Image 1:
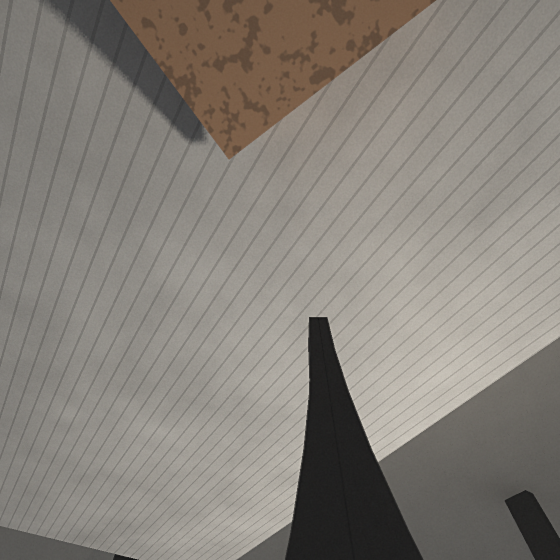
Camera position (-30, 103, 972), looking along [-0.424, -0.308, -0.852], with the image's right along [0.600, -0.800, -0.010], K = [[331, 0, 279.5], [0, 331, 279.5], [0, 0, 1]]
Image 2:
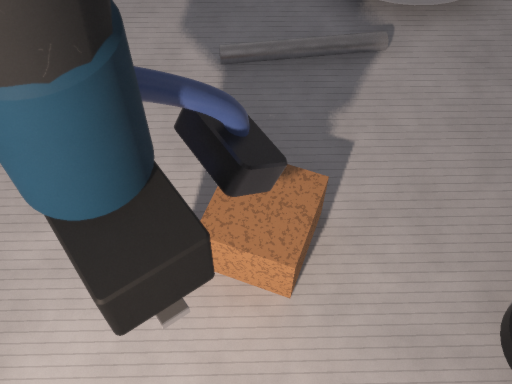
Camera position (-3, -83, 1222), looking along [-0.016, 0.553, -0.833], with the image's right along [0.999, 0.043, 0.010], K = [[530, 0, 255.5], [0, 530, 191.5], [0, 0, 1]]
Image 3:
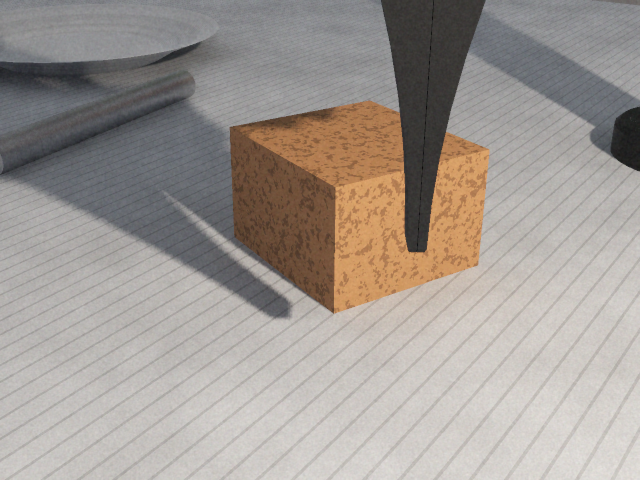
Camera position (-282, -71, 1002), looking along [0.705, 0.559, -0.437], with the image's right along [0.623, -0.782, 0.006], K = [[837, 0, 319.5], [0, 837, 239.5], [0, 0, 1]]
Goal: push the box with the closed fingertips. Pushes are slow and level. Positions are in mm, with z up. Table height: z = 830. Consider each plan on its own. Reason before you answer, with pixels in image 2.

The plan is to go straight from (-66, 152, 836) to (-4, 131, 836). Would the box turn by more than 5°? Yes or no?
Center of mass: (263, 222)
Path: (189, 211) to (261, 235)
The line of the push goes through the center of mass.
That leaves almost no lever to turn it.
Answer: No

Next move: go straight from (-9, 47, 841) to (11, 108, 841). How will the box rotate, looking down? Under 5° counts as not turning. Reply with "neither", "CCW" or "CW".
Center of mass: (263, 222)
Path: (250, 331) to (279, 257)
Looking along the push, its line passes 21 mm right of the center of mass.
Pushing on the right turns it counterclockwise.
Answer: CCW

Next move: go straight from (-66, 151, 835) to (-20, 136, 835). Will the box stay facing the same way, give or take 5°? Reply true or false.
Center of mass: (263, 222)
Path: (189, 211) to (242, 229)
The line of the push goes through the center of mass.
That leaves almost no lever to turn it.
Answer: true
